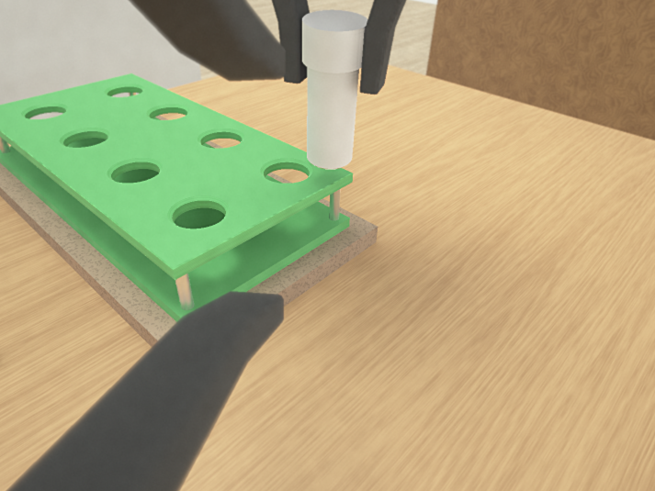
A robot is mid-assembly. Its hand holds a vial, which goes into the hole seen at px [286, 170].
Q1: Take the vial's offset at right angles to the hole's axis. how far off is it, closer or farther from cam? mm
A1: closer, 8.8 mm
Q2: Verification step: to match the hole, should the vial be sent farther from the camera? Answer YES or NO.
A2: YES
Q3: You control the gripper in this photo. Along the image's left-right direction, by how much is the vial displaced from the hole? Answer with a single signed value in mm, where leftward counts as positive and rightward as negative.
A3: -19.0 mm
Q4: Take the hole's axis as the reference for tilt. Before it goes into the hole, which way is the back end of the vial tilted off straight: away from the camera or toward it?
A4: The back end is tilted 5° toward the camera.
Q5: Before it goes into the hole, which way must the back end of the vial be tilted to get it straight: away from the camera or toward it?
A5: The back end must be tilted 5° away from the camera.
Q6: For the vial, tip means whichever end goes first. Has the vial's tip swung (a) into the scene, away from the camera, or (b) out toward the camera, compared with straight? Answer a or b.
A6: a
